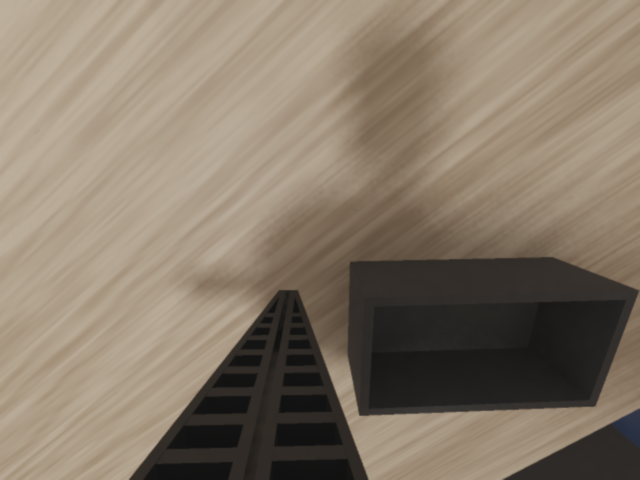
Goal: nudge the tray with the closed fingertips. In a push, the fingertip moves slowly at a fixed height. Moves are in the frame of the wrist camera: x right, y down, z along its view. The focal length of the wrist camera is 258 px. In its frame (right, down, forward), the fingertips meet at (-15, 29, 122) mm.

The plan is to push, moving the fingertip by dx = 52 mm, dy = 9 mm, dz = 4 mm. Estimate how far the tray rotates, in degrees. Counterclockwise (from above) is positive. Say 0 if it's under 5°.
0

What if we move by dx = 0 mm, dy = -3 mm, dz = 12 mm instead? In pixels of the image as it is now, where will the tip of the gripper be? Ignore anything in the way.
(291, 290)

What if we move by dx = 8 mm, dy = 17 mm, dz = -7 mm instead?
(303, 343)
